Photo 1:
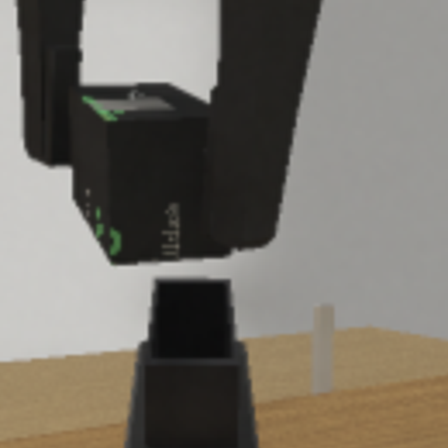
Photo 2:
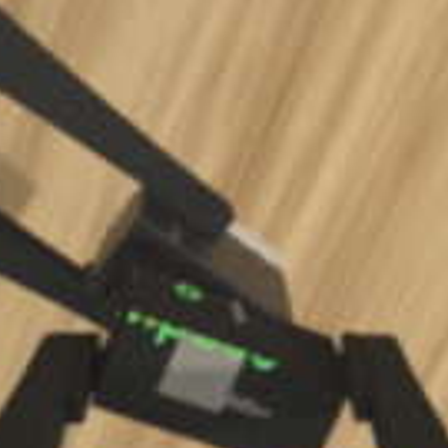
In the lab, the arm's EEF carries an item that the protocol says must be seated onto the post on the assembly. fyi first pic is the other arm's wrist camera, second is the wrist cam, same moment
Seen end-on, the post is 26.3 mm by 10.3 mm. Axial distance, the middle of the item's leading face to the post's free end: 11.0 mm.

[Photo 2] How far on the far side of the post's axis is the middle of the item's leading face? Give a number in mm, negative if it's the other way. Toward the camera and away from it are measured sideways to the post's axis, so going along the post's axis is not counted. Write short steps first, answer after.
Photo 2: leading end at (218, 342), post at (188, 335)
Photo 1: leading end at (144, 226), post at (192, 316)
Let g be the gap along the axis, d the offset away from photo 2's camera, and s the offset to the right in photo 2
s ≈ 4.3 mm
In photo 2 it looks 0.8 mm out along the axis: 0.41 g + 0.91 d - 0.03 s = 0.8
In photo 1 it looks 10.7 mm out along the axis: 0.92 g + 0.23 d + 0.32 s = 10.7
Solving: g = 11.1 mm, d = -4.0 mm
Final answer: -4.0

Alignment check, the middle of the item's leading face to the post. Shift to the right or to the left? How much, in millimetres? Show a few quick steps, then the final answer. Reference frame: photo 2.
Leading end at (218, 342), post at (188, 335)
Gap along the axis ≈ 11.0 mm
Pushed straight on, it lands at (218, 311)
Its miss has a component of 29.1 px to the right
Scale that way ≈ 6.7 px/mm
Offset = 29.1 / 6.7 = 4.3 mm
Final answer: 4.3 mm left

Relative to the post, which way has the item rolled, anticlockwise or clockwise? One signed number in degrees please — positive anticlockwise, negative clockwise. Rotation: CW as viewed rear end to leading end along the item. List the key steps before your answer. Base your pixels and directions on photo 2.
Across its leading end, its midline runs from (118, 307) to (313, 376)
Matched to the post, that would run from (132, 285) to (300, 397)
So it's rolled about 15° anticlockwise
Final answer: 15

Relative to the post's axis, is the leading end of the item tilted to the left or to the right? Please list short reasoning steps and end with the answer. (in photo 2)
Leading end at (218, 342)
10 mm back along its center line: (221, 377)
If it were straight, that would be at (218, 376)
The difference has a component of 2.8 px to the right
At about 7.89 px/mm, that's 2.8 / 7.89 = 0.4 mm
Its rear end leans asin(0.4 / 10) = 2° that way, so its leading end points to the left
Final answer: Left

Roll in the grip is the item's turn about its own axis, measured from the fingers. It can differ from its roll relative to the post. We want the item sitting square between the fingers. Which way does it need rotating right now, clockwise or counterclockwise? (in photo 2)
It needs rotating counterclockwise, by 22°.

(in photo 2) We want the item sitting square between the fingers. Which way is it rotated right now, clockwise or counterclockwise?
Right now it's rotated clockwise, by 22°.

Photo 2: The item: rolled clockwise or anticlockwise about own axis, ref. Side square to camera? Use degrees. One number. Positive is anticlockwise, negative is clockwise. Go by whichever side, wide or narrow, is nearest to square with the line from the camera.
-27
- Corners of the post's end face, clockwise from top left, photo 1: (153, 278), (230, 278), (239, 365), (144, 365)
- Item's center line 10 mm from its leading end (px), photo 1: (143, 143)
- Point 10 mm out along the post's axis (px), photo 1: (192, 238)
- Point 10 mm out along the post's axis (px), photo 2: (186, 365)
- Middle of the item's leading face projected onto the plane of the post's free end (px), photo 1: (145, 312)

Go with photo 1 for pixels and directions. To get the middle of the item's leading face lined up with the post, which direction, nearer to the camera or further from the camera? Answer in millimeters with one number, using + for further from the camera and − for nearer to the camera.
-1.5

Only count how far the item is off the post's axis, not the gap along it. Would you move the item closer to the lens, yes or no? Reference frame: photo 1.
Yes
